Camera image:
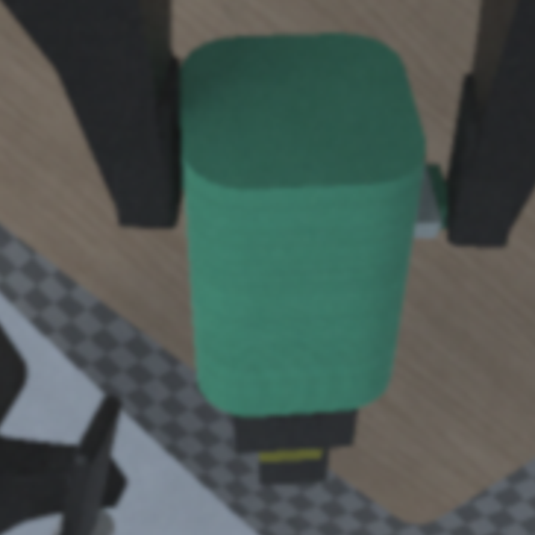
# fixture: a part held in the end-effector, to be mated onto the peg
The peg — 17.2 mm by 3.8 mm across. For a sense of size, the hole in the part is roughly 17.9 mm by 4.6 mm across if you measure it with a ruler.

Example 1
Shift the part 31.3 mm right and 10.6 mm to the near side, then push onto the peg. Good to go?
Not yet. That move goes the wrong way. Tilt the part's back end 12° right and 9° to the far side, pivoting on its leading end. Twist it 20° clockwise, as seen from its back end. Move the part 31.3 mm left and 10.6 mm to the near side. Then guide it straight on.
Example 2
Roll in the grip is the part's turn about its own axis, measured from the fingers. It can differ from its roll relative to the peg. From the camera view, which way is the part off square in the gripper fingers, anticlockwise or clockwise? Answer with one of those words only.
anticlockwise
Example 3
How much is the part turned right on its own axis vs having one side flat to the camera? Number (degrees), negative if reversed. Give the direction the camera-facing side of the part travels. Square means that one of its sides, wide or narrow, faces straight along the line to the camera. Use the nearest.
7
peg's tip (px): (98,425)
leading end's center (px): (286,424)
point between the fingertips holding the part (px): (313,210)
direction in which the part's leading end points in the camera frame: [-0.04, 0.67, 0.74]
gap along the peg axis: 2.7 mm
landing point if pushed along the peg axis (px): (282,434)
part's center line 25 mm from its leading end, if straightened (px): (325,325)
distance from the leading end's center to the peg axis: 33.1 mm
